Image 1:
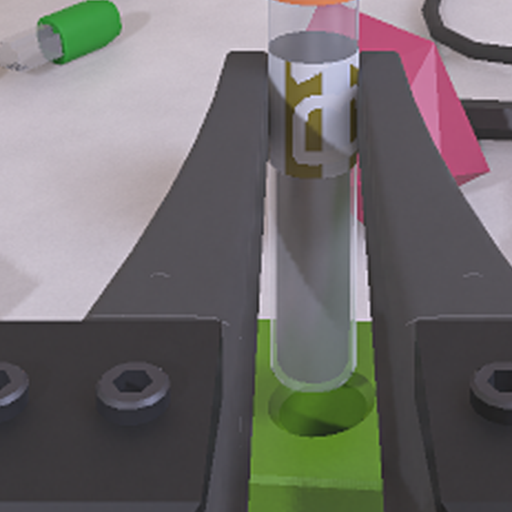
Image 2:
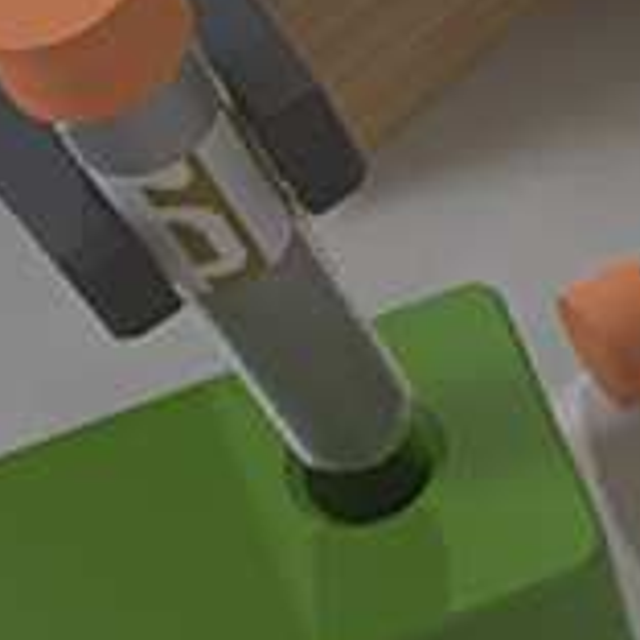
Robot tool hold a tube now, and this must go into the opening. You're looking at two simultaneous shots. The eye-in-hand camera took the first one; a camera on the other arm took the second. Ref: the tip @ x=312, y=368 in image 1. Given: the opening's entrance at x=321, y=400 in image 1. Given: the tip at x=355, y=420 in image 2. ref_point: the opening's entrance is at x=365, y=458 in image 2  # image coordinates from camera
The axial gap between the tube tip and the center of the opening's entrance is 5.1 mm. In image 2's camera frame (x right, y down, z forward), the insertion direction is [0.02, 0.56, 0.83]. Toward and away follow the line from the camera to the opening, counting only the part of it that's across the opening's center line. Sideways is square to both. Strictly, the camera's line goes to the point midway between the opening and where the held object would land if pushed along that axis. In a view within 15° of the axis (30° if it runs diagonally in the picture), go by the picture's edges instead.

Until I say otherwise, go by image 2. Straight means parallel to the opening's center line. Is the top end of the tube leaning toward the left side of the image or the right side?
Left side
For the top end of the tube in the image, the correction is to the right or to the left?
right
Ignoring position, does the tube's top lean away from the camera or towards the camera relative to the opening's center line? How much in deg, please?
Towards, 1 degree
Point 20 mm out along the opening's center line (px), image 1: x=303, y=262
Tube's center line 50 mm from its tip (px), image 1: x=313, y=3
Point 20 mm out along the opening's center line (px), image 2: x=309, y=325
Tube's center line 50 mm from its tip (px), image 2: x=110, y=62
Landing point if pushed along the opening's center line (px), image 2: x=368, y=452
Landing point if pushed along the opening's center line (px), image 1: x=317, y=403
